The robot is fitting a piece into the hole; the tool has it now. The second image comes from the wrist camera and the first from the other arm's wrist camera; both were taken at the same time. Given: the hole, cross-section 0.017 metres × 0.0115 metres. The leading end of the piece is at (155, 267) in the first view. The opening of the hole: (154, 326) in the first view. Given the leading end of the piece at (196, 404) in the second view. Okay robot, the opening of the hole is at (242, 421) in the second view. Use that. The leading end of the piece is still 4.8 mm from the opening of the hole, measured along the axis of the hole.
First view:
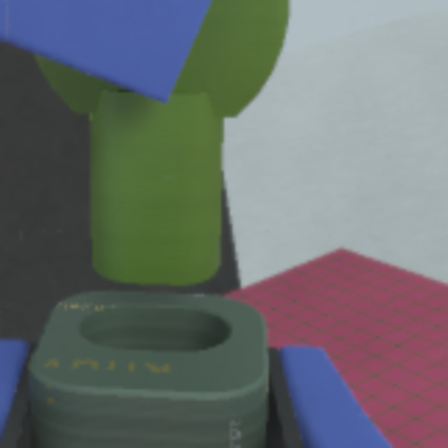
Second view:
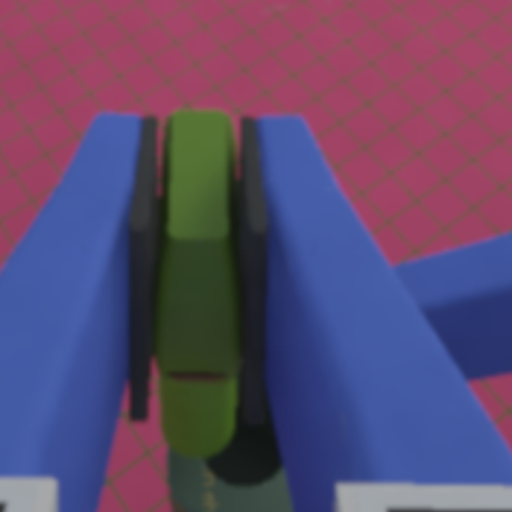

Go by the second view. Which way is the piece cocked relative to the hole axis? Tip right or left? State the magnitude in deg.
Left, 3.3°
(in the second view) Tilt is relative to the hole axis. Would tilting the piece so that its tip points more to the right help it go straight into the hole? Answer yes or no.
yes
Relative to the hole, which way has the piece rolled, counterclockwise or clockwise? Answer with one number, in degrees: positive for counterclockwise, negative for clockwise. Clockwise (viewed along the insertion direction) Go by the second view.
0.0
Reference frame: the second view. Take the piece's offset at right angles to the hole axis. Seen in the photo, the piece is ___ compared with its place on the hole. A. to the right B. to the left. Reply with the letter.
B
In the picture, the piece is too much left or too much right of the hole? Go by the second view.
Too much left
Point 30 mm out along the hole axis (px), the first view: (158, 64)
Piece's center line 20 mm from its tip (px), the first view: (156, 102)
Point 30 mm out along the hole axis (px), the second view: (235, 276)
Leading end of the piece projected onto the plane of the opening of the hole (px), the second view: (198, 425)
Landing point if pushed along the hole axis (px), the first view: (154, 305)
